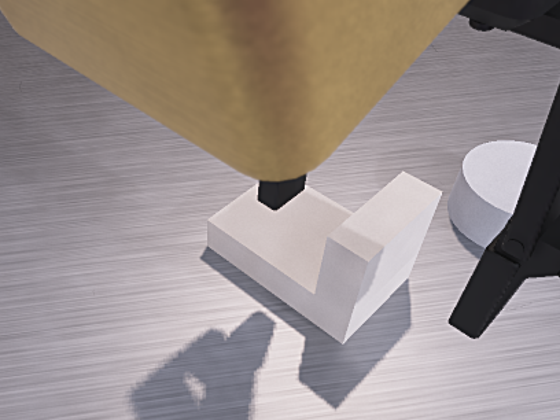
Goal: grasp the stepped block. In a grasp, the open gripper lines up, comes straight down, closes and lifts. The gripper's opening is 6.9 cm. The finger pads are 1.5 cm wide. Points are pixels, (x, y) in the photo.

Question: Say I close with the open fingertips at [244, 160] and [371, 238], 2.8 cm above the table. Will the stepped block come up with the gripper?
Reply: No.
